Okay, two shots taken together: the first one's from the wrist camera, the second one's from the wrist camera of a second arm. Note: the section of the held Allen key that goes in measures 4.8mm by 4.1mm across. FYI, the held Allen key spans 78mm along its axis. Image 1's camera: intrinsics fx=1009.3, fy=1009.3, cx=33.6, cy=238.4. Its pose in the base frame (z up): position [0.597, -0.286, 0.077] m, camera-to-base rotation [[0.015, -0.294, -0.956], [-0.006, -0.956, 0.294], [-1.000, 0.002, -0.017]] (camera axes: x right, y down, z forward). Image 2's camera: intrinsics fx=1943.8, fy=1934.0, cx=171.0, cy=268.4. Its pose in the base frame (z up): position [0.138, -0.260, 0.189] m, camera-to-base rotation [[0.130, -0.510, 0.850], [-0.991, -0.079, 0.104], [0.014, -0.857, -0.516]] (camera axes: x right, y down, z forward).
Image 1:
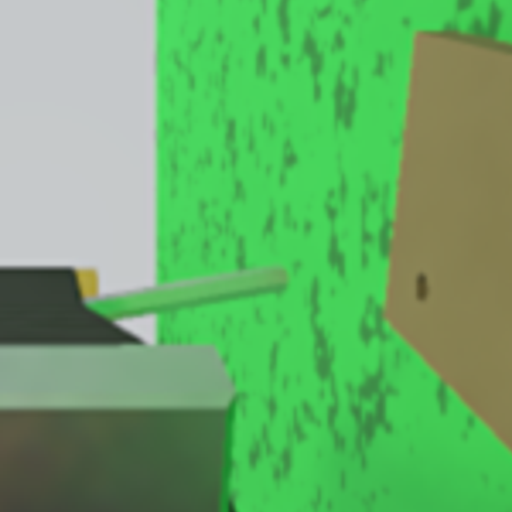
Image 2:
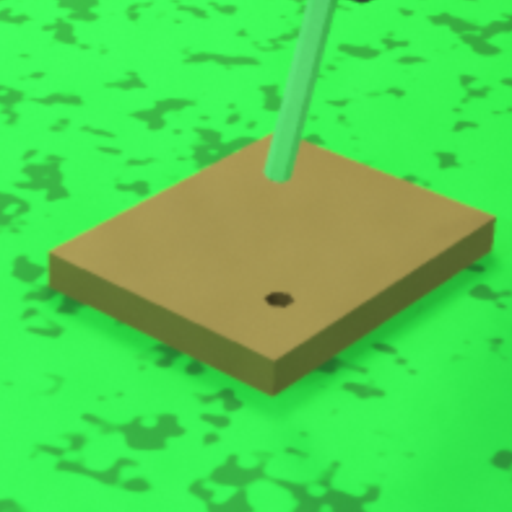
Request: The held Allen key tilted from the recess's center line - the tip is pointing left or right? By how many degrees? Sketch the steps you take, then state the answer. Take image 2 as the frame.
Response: Tip at [276, 177]
30 mm back along its center line: [318, 18]
If it were straight, that would be at [284, 16]
The difference has a component of 33.9 px right
At about 6.13 px/mm, that's 33.9 / 6.13 = 5.5 mm
Its back end leans asin(5.5 / 30) = 11° that way, so its tip points left
=> left, 11°
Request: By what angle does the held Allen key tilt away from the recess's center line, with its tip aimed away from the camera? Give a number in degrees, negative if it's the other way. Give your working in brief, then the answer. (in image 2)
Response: If it were straight, the held Allen key would be seen about 62° from end-on
It's seen about 64° from end-on
Its back end leans 64 - 62 = 2° farther from the camera, so its tip points closer to the camera
=> -2
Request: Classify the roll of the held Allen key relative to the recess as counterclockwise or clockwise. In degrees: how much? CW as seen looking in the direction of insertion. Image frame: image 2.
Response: Hard to tell from this view: somewhere between 20° clockwise and 23° counterclockwise. I'd look again from closer, or from another side.
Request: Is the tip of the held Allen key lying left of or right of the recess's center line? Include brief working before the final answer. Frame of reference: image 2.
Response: Tip at [276, 177], recess at [279, 299]
Gap along the axis ≈ 23.8 mm
Pushed straight in, it lands at [271, 295]
Its miss has a component of 8.5 px left
Scale that way ≈ 5.65 px/mm
Offset = 8.5 / 5.65 = 1.5 mm
=> left
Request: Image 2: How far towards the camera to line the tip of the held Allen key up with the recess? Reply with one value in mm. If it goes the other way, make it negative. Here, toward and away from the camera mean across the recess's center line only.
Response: 1.3
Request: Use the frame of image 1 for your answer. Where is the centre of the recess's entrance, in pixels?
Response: [421, 287]
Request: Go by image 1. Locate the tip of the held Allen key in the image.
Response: [284, 277]
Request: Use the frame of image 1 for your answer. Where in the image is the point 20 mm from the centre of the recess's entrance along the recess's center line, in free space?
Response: [305, 287]
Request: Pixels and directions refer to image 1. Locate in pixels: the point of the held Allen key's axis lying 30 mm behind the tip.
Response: [113, 307]
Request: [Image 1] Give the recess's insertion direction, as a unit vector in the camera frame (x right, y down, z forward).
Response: [1.00, 0.00, 0.02]
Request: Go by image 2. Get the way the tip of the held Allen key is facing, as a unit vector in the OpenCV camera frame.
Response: [-0.20, 0.85, 0.49]
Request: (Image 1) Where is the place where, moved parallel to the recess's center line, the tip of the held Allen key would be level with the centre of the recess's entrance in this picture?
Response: [423, 276]
